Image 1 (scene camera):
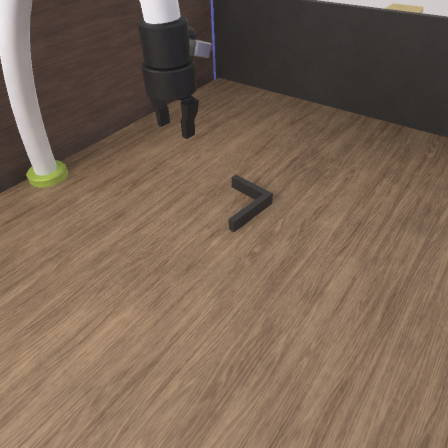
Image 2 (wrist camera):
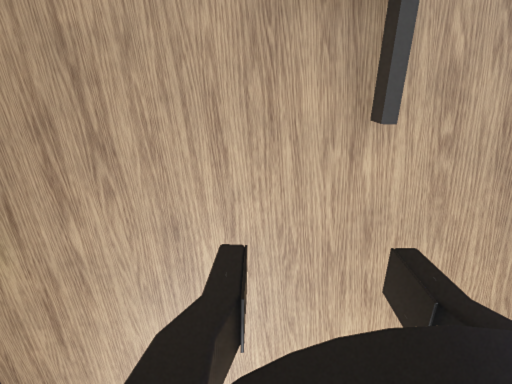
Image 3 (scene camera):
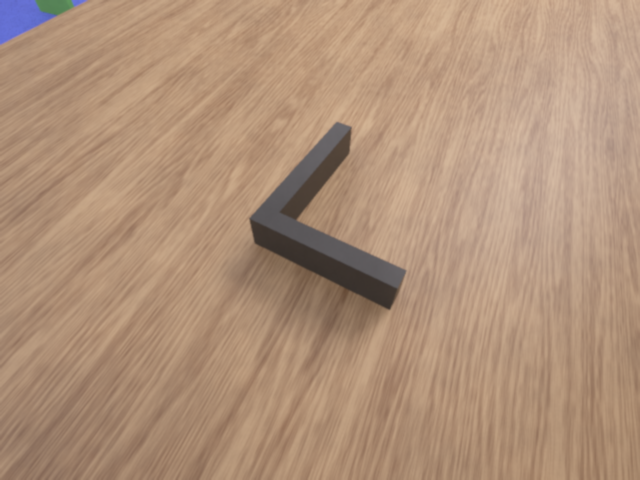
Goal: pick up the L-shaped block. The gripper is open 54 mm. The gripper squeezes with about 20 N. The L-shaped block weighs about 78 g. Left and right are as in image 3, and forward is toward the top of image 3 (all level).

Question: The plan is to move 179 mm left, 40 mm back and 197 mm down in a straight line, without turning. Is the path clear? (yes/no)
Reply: no
